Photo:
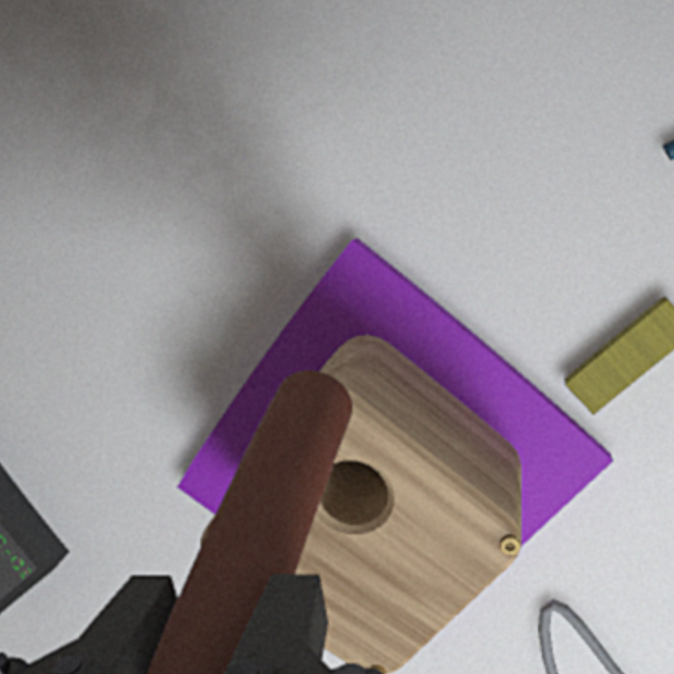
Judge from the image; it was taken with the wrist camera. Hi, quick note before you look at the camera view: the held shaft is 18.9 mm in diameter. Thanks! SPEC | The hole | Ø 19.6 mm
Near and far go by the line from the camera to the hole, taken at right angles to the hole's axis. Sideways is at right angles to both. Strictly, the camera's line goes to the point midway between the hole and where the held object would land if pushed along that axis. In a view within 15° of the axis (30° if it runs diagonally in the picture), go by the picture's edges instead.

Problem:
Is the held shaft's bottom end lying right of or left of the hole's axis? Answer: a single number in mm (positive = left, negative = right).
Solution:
19.6
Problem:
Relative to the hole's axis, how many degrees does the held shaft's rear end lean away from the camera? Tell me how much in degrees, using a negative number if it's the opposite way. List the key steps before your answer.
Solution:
If it were straight, the held shaft would be seen about 25° from end-on
It's seen about 38° from end-on
Its rear end leans 38 - 25 = 13° away from the camera, so its leading end points towards the camera
Answer: 13
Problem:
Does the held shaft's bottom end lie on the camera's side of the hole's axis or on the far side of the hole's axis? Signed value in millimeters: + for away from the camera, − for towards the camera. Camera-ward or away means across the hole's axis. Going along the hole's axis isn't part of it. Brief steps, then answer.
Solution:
Leading end at [314, 403], hole at [351, 496]
Gap along the axis ≈ 8.8 mm
Pushed straight in, it lands at [323, 391]
Its miss has a component of 78.0 px towards the camera
Scale that way ≈ 3.52 px/mm
Offset = 78.0 / 3.52 = 22.2 mm
Answer: -22.2
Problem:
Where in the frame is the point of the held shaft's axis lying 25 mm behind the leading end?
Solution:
[284, 471]
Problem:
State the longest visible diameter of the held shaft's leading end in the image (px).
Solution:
78
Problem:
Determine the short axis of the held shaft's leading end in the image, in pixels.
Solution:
62
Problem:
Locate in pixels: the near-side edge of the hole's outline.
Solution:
[368, 467]
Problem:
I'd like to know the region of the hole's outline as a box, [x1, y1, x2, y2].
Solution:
[315, 462, 387, 528]
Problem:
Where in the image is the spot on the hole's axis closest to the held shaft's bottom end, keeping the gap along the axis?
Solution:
[344, 512]
